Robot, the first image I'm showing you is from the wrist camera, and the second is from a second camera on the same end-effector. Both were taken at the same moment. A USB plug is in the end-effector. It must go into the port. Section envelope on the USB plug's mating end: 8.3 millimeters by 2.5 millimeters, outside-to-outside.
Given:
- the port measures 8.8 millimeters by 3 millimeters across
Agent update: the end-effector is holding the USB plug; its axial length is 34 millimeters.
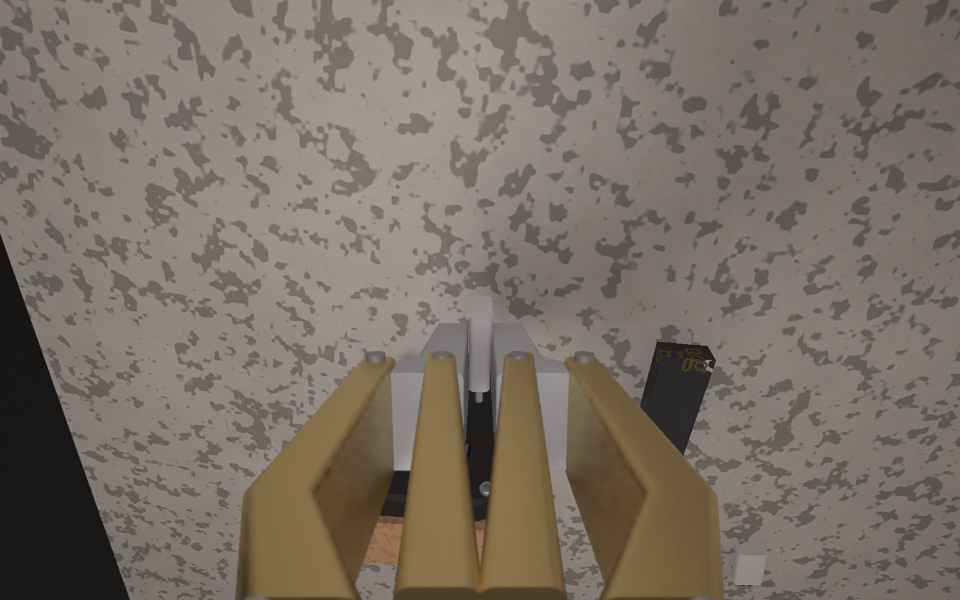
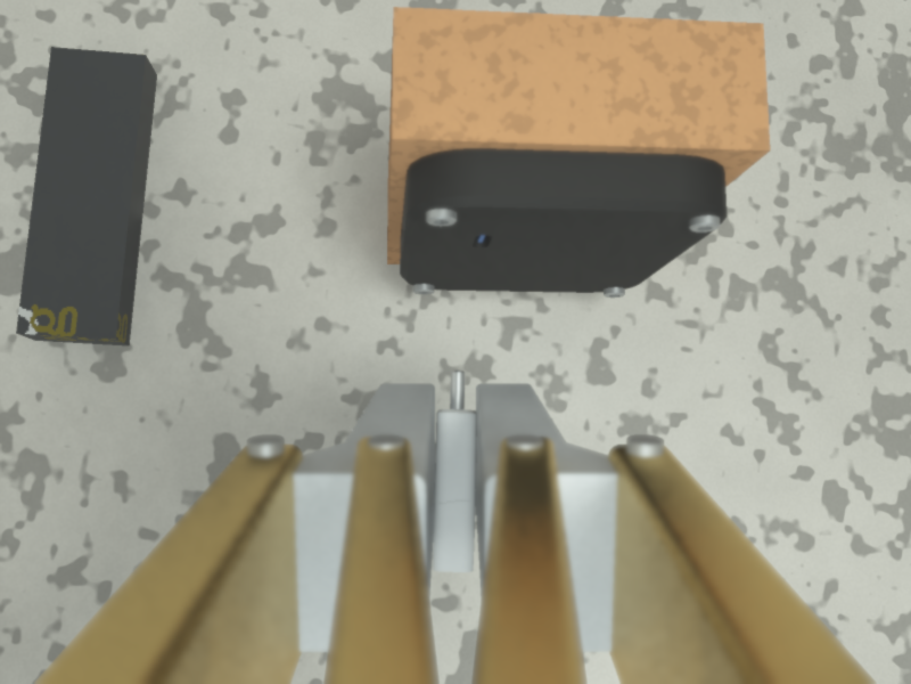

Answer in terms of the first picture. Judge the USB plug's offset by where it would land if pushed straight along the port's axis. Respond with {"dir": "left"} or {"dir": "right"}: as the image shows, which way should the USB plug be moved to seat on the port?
{"dir": "left"}

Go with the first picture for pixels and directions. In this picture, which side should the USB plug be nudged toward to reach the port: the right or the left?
It should be nudged toward the left.
